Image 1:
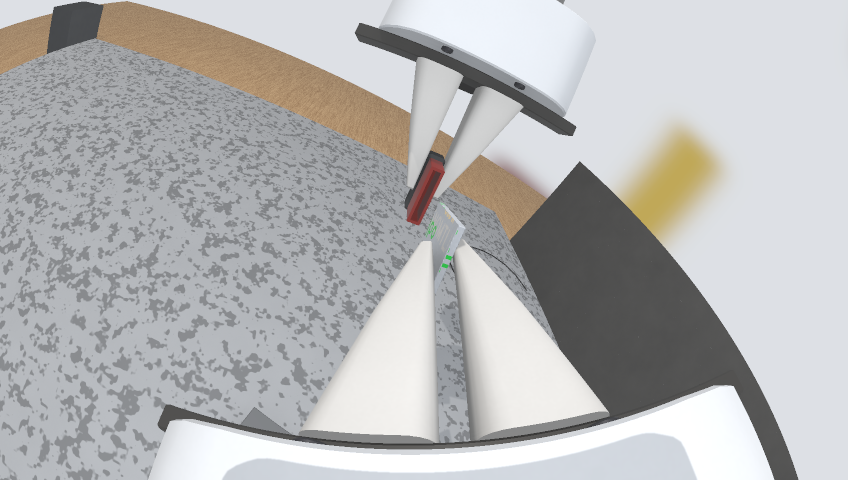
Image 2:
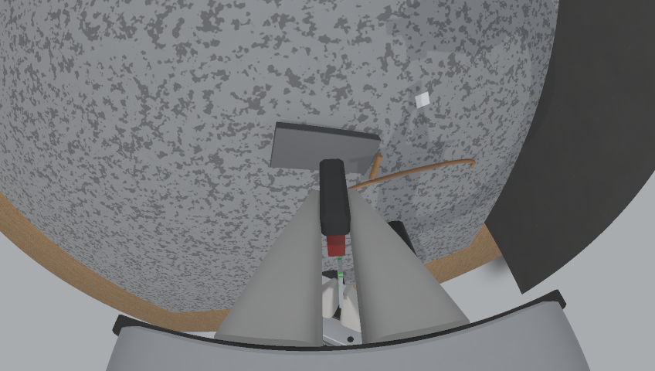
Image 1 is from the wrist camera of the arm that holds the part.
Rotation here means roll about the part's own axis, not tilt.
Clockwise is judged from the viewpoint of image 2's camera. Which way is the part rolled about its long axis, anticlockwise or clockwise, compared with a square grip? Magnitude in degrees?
Anticlockwise, 27 degrees

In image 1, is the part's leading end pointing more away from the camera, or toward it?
Away

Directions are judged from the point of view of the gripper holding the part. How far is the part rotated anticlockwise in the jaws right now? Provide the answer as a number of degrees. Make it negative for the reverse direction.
-27

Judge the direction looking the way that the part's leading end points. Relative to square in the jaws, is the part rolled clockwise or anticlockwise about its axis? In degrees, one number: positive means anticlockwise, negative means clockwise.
-27

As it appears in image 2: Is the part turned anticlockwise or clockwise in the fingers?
Anticlockwise
